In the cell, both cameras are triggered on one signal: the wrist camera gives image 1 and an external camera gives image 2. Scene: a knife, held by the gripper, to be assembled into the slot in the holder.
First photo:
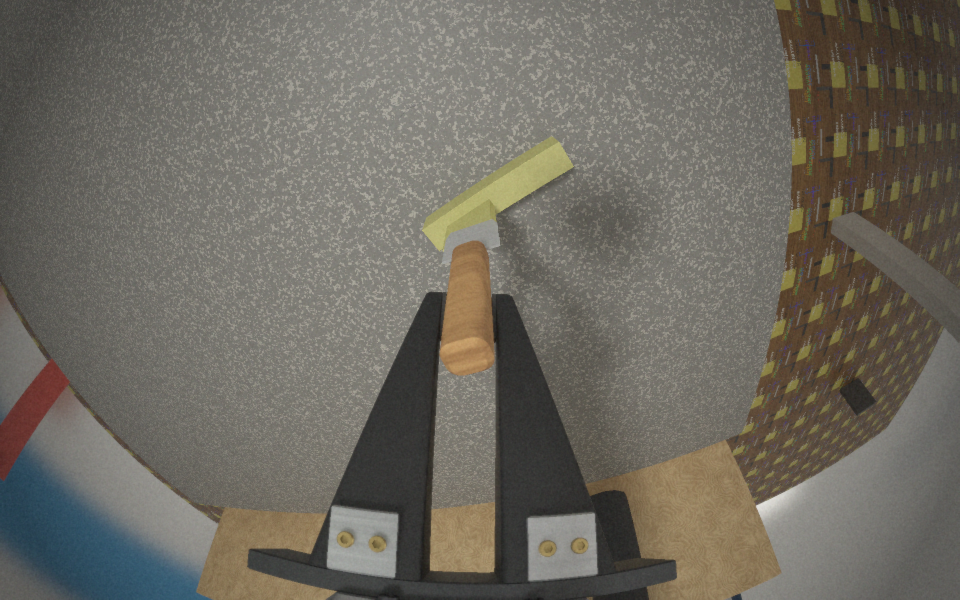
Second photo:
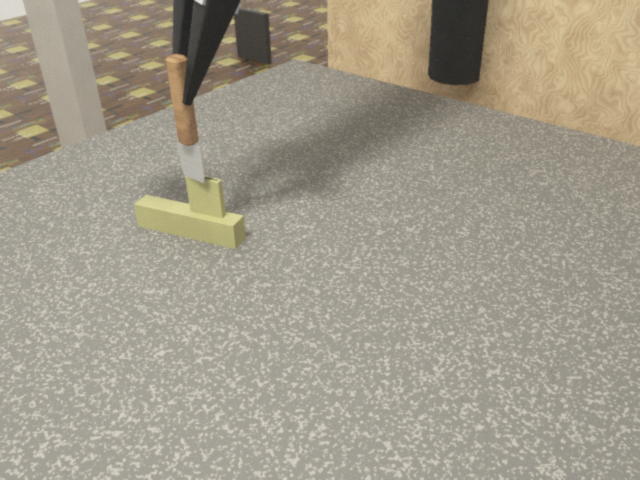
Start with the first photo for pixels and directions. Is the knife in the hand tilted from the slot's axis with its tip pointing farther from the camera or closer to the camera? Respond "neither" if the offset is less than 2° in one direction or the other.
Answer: neither

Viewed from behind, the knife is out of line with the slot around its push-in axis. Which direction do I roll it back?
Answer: Counterclockwise

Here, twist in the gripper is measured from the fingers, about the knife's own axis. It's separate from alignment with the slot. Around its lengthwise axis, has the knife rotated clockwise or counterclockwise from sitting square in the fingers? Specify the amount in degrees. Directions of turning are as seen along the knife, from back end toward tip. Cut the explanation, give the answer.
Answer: counterclockwise, 22°

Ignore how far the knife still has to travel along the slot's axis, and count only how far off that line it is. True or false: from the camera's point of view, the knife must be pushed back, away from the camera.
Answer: True

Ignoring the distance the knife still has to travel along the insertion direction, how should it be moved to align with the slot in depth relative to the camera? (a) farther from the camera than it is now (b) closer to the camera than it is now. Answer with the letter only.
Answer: a

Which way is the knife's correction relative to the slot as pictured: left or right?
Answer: Left
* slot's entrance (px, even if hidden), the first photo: (469, 239)
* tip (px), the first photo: (471, 226)
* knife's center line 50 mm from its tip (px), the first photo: (470, 272)
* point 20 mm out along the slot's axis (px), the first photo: (468, 256)
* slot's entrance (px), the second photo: (203, 177)
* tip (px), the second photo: (194, 179)
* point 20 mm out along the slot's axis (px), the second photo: (200, 155)
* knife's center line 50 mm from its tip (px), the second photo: (185, 122)
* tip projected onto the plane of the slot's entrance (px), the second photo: (194, 179)
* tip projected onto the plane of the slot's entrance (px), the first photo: (471, 226)

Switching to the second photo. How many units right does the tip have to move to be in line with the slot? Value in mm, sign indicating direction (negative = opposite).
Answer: 8

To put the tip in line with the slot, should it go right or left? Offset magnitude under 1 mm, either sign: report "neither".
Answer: right
